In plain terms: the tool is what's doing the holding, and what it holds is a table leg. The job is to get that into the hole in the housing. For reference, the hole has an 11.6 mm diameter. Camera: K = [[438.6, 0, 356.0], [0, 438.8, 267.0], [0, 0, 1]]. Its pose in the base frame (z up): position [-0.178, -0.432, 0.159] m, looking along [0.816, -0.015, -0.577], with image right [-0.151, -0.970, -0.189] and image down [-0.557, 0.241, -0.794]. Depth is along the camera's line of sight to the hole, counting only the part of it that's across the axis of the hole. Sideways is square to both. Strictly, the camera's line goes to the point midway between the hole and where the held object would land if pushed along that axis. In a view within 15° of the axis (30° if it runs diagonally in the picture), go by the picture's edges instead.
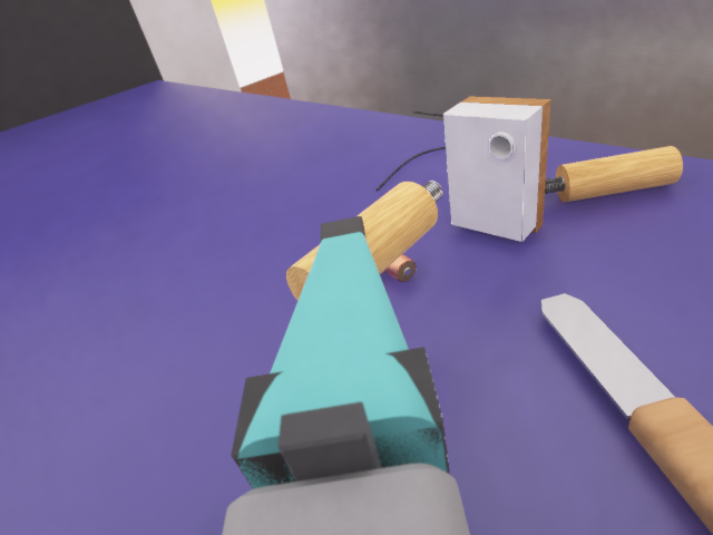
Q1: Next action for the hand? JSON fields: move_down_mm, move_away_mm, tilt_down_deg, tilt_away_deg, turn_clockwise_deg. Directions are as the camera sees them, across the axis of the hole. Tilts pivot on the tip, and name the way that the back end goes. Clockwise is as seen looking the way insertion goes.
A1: {"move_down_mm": 4.3, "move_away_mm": -3.7, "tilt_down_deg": 0, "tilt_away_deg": 1, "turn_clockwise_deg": 0}
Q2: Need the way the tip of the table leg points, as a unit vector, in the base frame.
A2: [0.65, -0.76, 0.00]
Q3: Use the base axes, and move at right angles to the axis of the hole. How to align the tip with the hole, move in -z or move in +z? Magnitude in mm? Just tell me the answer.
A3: -z, 0.7 mm
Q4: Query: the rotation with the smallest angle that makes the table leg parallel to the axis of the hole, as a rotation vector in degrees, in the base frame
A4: [0, 0, -1]
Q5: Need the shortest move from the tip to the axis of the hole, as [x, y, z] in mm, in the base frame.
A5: [-4.3, -3.6, -0.7]
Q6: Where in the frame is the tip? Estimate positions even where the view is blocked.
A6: (434, 190)
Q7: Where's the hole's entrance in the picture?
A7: (500, 146)
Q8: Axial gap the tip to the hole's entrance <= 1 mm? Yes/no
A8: No
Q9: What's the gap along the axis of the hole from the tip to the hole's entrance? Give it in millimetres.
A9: 53.7 mm
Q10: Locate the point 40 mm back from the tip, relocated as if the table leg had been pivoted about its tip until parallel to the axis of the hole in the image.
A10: (380, 233)
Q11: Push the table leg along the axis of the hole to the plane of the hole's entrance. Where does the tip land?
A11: (490, 144)
